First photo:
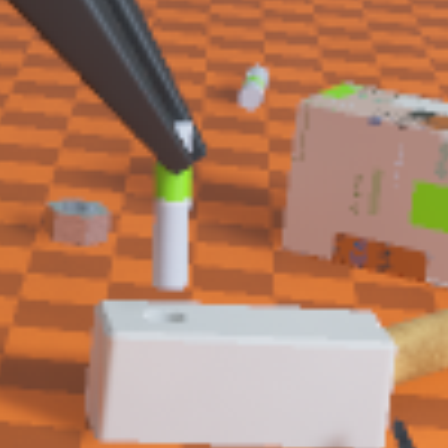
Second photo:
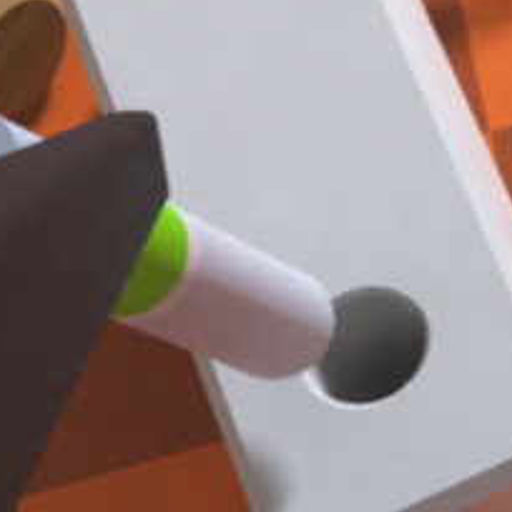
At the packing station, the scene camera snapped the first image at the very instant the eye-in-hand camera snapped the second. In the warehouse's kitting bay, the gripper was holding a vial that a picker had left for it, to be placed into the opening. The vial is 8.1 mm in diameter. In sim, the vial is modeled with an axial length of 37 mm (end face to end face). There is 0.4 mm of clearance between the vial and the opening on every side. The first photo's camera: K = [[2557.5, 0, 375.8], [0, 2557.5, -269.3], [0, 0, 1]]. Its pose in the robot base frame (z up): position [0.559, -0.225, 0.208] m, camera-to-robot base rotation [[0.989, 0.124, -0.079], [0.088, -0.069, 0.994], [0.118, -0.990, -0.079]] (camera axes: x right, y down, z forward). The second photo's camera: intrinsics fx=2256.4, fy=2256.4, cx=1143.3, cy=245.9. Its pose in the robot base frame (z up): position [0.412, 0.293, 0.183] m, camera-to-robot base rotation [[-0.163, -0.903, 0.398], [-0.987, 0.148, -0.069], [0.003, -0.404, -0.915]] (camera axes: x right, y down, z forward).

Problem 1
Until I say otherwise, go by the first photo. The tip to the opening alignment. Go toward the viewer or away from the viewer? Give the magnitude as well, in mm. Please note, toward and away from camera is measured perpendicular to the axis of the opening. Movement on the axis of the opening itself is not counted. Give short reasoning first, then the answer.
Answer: The first photo: tip at [169, 286], opening at [164, 316]
The second photo: tip at [287, 328], opening at [364, 346]
Let g be the gap along the axis, d the offset away from the first photo's camera, and s the offset to the right in the first photo
s ≈ 0.2 mm
In the first photo it looks 6.6 mm out along the axis: 0.95 g + 0.31 d = 6.6
In the second photo it looks -3.2 mm across the axis (right is positive): -0.9 d + 0.44 s = -3.2
Solving: g = 5.8 mm, d = 3.7 mm
So: toward, 3.7 mm
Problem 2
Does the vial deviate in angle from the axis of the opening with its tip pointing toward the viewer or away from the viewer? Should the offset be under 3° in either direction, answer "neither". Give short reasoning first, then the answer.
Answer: If it were straight, the vial would be seen about 73° from end-on
It's seen about 84° from end-on
Its back end leans 84 - 73 = 11° away from the viewer, so its tip points toward the viewer
So: toward
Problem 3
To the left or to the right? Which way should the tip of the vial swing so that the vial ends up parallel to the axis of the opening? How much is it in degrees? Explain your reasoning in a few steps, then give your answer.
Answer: Tip at [169, 286]
30 mm back along its center line: [173, 154]
If it were straight, that would be at [183, 158]
The difference has a component of 11.1 px to the left
At about 4.37 px/mm, that's 11.1 / 4.37 = 2.5 mm
Its back end leans asin(2.5 / 30) = 5° that way, so its tip points to the right
So: left, 5°
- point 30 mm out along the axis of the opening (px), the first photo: [179, 187]
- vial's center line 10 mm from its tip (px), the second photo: [212, 294]
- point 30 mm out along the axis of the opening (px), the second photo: [214, 172]
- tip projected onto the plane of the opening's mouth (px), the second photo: [313, 357]
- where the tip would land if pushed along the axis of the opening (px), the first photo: [166, 311]
